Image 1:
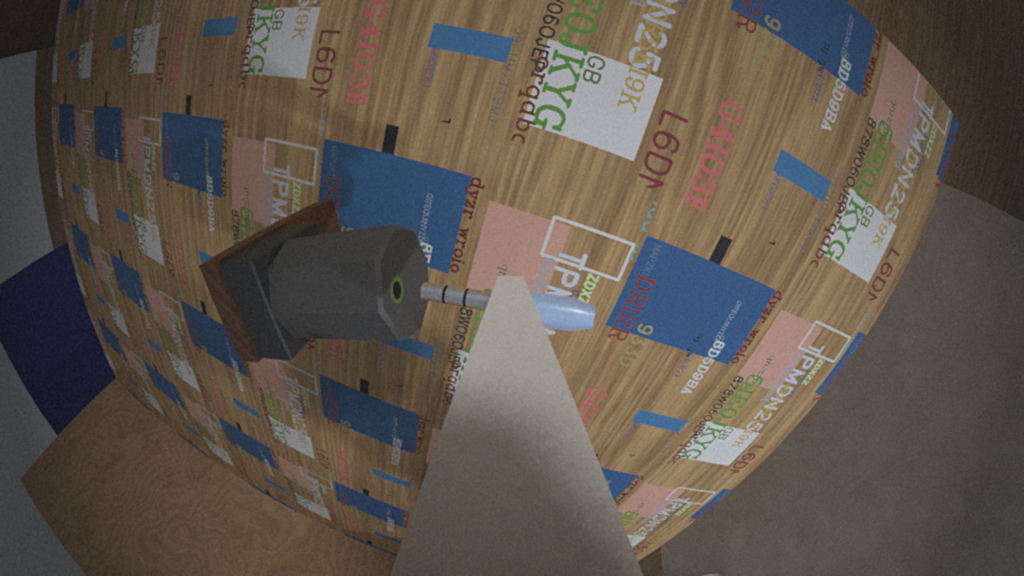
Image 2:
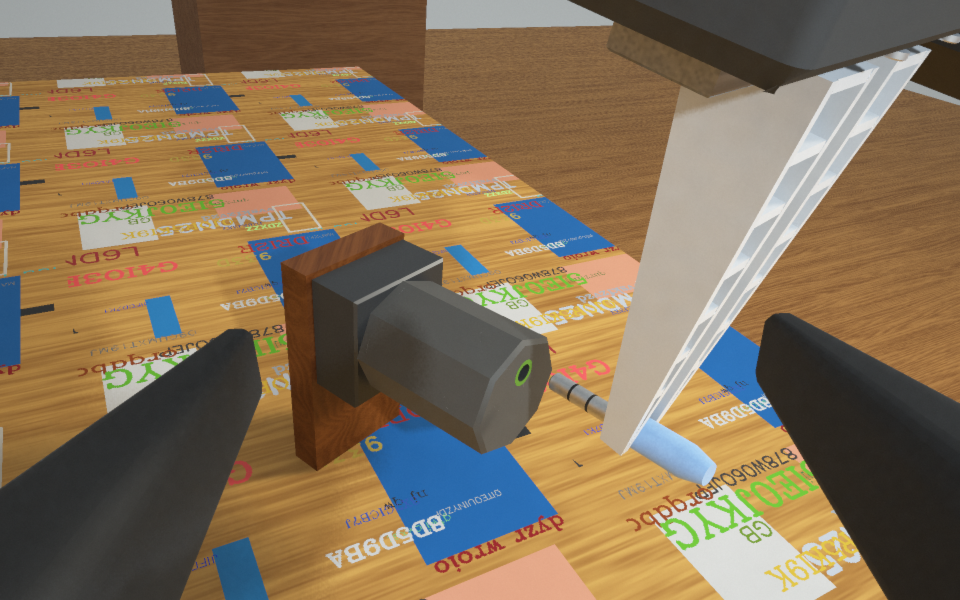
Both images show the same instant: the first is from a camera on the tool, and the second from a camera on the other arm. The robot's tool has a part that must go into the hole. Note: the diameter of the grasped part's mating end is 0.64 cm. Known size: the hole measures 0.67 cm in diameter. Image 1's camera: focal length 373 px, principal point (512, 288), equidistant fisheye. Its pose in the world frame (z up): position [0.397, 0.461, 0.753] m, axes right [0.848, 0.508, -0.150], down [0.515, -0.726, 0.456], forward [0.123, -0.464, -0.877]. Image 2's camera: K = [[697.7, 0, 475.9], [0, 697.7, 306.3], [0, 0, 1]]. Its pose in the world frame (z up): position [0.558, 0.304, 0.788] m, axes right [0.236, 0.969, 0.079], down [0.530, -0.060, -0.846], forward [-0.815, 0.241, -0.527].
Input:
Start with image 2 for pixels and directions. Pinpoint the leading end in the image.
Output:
(553, 380)

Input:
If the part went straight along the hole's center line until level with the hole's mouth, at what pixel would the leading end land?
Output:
(525, 365)

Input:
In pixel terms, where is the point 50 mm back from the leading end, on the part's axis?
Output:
(680, 457)

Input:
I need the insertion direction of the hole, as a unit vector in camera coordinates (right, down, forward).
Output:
[-0.78, -0.38, 0.50]

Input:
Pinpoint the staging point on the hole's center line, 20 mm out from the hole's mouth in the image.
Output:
(572, 398)

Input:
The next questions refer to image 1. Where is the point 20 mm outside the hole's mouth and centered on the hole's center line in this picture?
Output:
(447, 288)

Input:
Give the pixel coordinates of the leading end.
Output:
(421, 290)

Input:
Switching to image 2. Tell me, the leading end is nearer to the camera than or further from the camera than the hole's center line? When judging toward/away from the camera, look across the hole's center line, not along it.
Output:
Nearer

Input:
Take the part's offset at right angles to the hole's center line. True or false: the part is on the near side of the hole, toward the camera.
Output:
True

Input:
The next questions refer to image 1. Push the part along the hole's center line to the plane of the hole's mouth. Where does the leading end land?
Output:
(393, 291)

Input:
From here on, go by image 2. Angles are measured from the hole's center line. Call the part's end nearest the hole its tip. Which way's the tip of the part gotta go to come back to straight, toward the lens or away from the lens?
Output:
Toward

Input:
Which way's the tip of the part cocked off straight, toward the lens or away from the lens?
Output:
Away

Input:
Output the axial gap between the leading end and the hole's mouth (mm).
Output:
11.3 mm

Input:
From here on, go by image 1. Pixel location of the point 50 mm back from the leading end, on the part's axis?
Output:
(564, 313)

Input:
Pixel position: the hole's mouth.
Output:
(397, 290)

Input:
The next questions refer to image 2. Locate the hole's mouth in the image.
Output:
(523, 372)

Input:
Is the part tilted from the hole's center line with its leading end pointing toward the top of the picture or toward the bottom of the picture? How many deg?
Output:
Up, 3°

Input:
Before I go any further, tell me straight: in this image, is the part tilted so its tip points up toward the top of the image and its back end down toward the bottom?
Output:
Yes
